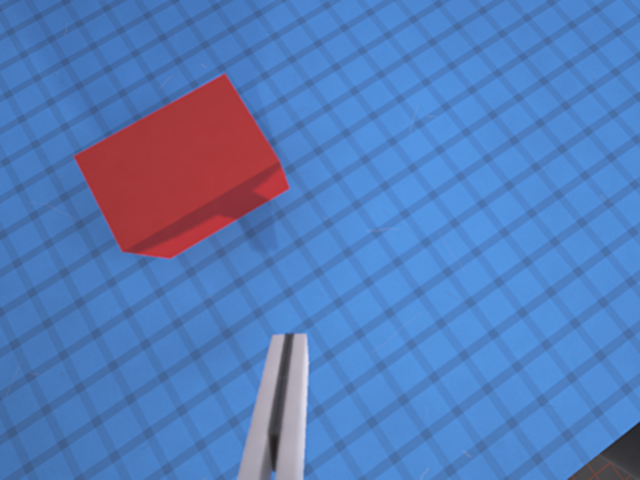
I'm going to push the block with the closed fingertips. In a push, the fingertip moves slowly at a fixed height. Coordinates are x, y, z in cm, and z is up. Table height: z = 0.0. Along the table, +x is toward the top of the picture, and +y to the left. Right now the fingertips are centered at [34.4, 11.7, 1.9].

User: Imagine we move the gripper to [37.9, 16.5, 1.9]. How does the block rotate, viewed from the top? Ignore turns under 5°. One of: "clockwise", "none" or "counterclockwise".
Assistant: clockwise

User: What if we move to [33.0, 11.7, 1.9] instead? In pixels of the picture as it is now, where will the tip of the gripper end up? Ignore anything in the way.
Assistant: [290, 398]
